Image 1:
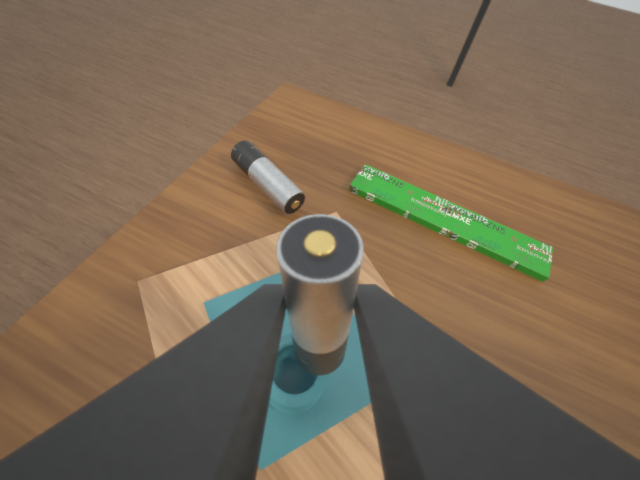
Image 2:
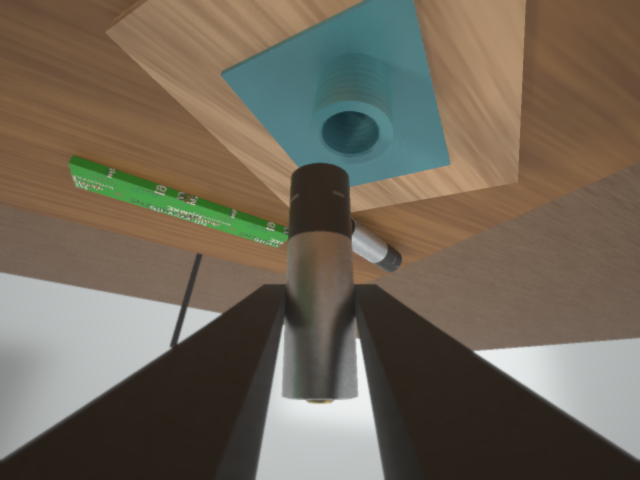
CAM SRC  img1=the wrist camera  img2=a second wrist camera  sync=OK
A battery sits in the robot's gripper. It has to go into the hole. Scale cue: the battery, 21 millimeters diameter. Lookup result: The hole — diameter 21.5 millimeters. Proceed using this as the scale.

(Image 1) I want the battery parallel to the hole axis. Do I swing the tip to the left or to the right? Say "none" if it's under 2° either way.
Left

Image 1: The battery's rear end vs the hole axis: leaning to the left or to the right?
Left

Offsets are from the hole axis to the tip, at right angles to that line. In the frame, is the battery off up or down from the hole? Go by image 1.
up

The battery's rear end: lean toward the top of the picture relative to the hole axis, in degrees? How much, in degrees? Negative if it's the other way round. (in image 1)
4

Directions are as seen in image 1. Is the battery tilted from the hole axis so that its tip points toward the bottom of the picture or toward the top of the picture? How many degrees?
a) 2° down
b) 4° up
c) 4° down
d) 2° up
c

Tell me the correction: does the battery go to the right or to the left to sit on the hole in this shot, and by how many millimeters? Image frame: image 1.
To the left, 9.4 millimeters
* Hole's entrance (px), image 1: (295, 367)
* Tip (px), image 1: (320, 349)
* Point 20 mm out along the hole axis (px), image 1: (296, 355)
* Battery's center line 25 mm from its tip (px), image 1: (320, 323)
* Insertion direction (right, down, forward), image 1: [-0.10, 0.57, 0.82]
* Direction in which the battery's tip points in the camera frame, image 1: [0.00, 0.63, 0.78]
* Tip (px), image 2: (319, 179)
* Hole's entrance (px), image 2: (349, 136)
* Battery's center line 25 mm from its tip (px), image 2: (319, 244)
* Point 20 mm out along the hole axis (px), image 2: (346, 179)
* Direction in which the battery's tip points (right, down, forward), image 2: [0.00, -0.93, 0.38]
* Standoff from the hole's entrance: 18.3 mm
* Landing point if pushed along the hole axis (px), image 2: (324, 140)
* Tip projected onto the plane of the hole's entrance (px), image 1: (316, 360)

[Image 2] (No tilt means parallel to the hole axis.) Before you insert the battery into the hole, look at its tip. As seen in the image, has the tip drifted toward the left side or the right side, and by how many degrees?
The left side, 6 degrees

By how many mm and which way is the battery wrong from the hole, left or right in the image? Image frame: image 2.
9.4 mm left
